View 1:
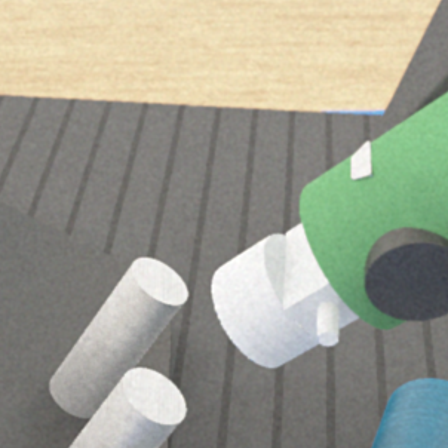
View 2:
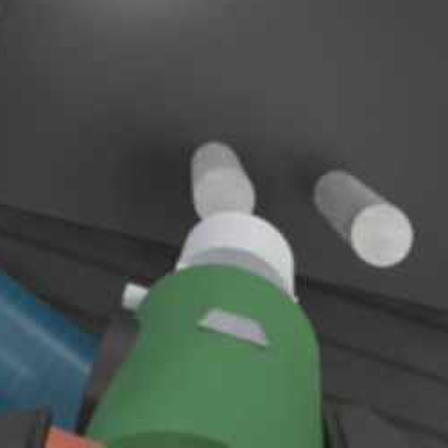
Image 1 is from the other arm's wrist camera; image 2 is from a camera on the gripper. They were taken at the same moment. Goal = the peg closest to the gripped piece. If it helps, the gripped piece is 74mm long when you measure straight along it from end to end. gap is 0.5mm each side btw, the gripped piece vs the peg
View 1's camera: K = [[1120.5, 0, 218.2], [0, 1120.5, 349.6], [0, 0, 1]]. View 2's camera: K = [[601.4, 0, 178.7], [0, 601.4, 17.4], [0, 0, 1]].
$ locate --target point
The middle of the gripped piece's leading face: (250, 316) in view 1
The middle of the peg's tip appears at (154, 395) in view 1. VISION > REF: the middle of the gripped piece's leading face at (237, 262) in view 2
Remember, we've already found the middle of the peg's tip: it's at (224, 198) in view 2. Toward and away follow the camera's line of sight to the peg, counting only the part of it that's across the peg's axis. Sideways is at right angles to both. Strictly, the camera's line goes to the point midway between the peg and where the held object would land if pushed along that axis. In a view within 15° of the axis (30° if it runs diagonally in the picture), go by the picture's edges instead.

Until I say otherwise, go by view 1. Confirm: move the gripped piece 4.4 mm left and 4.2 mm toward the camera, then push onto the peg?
No. Swing the gripped piece's tail end 17 degrees left, pivoting on its leading end. Then make that move, and push it straight on.
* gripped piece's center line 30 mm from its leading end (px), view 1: (389, 233)
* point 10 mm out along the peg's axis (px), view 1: (183, 360)
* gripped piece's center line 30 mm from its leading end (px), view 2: (215, 389)
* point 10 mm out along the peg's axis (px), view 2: (227, 210)
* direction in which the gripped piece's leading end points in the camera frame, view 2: [0.19, -0.17, 0.97]
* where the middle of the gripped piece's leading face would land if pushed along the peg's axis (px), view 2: (227, 226)
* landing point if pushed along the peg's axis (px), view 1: (181, 400)

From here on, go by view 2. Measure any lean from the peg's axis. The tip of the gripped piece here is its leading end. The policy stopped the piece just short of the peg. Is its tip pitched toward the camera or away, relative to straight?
Its tip is pitched toward the camera.

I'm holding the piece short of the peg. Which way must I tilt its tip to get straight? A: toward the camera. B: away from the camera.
B
